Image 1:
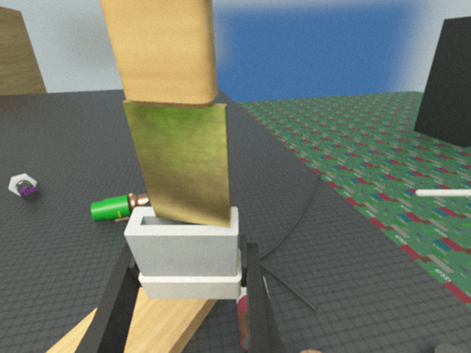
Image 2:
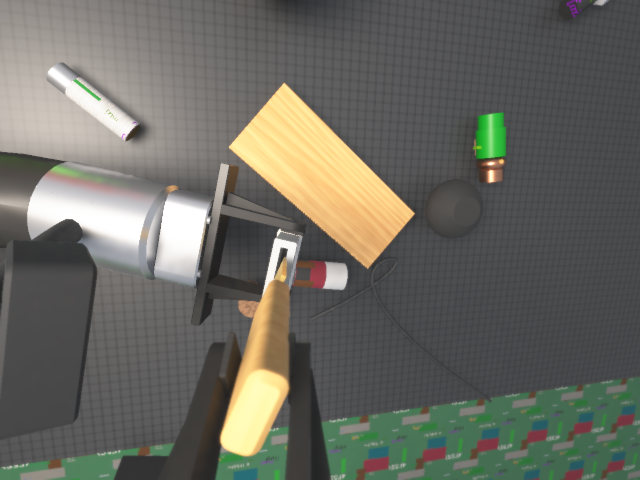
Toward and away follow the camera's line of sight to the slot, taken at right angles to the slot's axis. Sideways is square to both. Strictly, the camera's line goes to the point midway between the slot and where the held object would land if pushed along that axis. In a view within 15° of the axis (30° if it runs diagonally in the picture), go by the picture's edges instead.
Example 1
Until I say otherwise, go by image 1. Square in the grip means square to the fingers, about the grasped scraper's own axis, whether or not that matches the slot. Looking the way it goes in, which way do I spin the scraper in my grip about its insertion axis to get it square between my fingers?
Counterclockwise
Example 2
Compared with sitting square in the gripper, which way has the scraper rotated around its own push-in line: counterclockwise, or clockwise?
It has rotated clockwise, by 25 degrees.
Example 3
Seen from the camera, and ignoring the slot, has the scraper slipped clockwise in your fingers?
Yes
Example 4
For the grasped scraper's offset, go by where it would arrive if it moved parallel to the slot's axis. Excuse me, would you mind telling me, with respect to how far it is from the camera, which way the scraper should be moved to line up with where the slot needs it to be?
Farther from the camera
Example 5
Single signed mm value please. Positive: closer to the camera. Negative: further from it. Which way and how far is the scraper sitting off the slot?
1.9
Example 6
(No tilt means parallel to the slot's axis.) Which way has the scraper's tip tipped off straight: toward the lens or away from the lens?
Toward the lens, by 5°.
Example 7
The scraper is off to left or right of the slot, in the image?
Right
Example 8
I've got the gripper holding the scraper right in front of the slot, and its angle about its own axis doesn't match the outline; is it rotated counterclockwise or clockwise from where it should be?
It's rotated 12° clockwise from where it should be.
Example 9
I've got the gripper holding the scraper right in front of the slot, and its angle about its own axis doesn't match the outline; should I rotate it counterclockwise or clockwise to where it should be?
Rotate it 12° counterclockwise.
